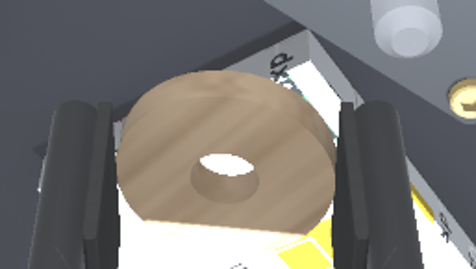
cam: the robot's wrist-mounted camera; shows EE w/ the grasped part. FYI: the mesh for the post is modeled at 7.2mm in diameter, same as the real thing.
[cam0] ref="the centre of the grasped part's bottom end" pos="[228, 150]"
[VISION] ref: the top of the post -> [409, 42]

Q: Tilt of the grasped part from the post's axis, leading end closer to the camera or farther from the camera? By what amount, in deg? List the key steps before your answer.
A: If it were straight, the grasped part would be seen about 44° from end-on
It's seen about 45° from end-on
Its back end leans 45 - 44 = 1° farther from the camera, so its leading end points closer to the camera
=> 1 deg closer
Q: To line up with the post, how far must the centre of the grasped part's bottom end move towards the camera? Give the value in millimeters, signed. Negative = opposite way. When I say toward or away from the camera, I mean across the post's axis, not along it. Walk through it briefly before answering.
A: Leading end at [228, 150], post at [409, 42]
Gap along the axis ≈ 1.1 mm
Pushed straight on, it lands at [228, 143]
Its miss has a component of 92.5 px farther from the camera
Scale that way ≈ 6.97 px/mm
Offset = 92.5 / 6.97 = 13.3 mm
=> 13.3
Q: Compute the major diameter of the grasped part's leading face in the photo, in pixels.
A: 215
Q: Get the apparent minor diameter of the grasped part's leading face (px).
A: 154
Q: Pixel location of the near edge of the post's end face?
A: [409, 27]
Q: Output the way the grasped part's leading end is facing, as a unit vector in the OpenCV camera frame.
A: [0.10, -0.58, 0.81]
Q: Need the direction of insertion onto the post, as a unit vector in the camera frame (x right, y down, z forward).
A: [0.02, -0.57, 0.82]
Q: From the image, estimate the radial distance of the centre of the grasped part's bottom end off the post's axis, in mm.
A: 24.2
